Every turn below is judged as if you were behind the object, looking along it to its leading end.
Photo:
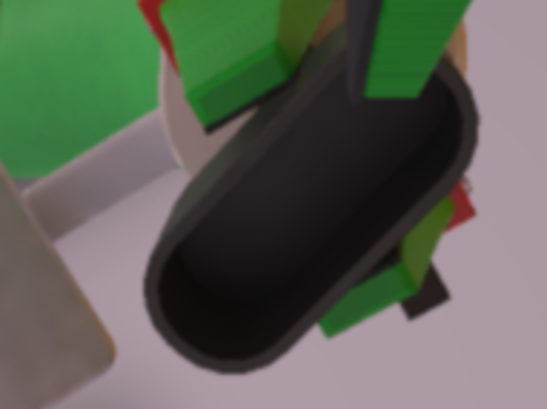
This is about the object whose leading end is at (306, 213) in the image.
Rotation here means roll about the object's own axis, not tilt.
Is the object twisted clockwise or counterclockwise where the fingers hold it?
clockwise
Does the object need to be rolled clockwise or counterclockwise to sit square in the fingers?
counterclockwise
